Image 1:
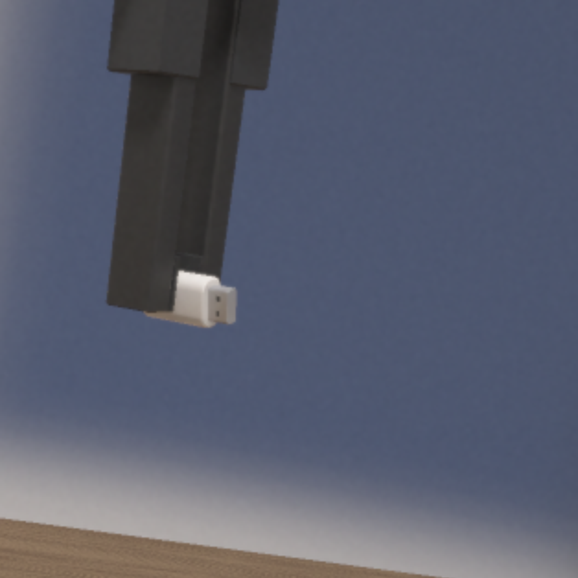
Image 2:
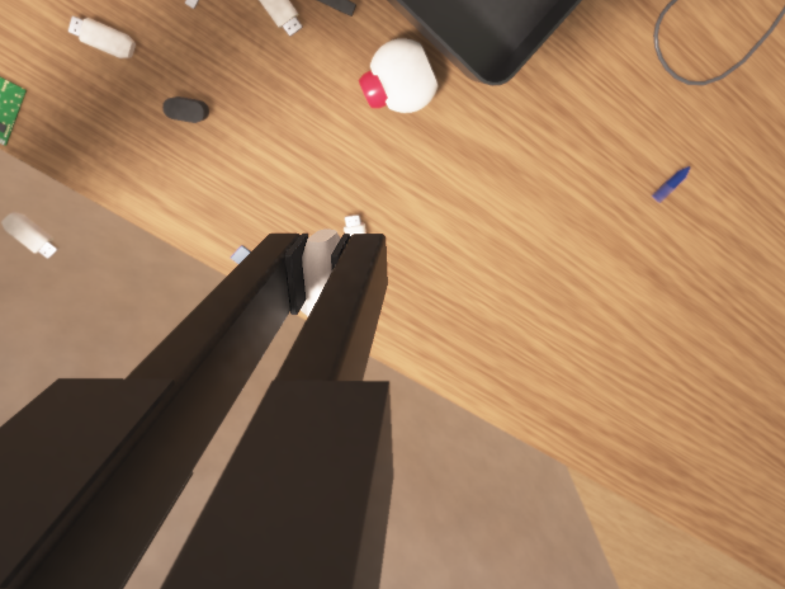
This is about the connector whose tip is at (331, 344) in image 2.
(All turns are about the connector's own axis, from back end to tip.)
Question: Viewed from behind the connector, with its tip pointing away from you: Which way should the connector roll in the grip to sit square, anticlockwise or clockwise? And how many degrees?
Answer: 11 degrees anticlockwise

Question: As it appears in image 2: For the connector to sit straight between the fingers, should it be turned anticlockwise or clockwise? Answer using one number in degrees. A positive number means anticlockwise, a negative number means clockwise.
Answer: 11

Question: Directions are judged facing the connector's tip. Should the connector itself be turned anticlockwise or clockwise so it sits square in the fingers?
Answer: Clockwise

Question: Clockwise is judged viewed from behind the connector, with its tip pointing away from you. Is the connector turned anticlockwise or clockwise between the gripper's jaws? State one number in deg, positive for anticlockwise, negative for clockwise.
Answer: -11
